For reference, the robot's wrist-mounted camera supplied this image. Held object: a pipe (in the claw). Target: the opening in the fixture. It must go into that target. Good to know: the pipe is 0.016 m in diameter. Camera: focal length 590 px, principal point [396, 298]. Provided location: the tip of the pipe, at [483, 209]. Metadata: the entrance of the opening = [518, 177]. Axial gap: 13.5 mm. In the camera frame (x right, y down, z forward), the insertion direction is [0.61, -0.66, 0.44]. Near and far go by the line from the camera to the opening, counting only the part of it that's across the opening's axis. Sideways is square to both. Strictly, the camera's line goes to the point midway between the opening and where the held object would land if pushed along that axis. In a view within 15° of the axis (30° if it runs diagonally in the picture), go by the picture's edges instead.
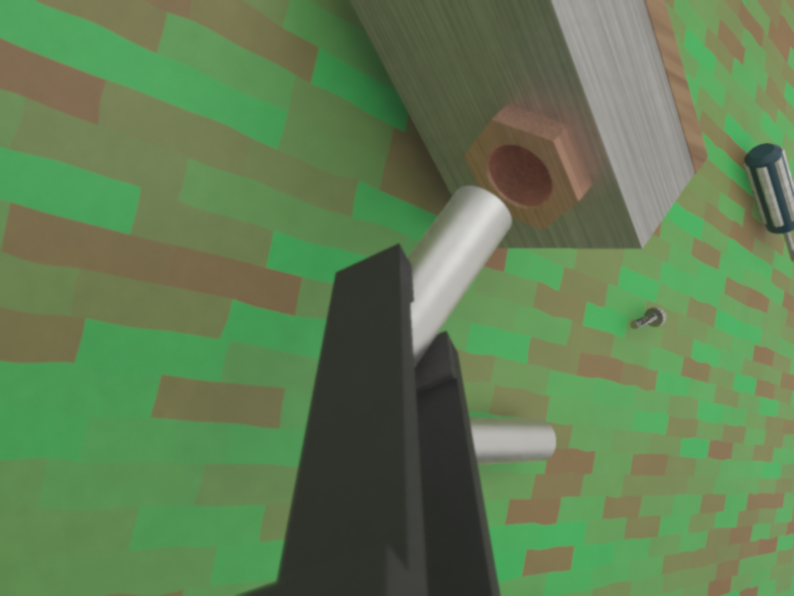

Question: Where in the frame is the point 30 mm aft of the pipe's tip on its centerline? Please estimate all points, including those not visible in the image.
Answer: [416, 302]

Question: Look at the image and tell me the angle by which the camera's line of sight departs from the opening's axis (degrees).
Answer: 48 degrees

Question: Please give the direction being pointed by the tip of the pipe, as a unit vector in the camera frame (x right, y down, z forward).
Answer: [0.56, -0.76, 0.33]

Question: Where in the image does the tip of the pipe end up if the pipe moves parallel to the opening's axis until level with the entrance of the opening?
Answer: [511, 178]

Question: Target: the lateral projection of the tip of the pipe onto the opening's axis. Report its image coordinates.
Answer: [489, 209]

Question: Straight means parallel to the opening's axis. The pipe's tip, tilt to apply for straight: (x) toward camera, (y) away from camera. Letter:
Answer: y

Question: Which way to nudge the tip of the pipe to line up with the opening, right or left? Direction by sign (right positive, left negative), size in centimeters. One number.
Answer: 0.11

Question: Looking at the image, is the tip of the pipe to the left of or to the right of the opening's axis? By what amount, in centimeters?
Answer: left, 0.11 cm

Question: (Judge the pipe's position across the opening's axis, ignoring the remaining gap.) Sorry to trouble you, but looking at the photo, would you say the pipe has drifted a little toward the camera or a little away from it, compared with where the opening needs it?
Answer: away

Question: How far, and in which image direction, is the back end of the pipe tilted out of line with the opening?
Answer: 6° to the right

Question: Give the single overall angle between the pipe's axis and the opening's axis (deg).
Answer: 9 degrees
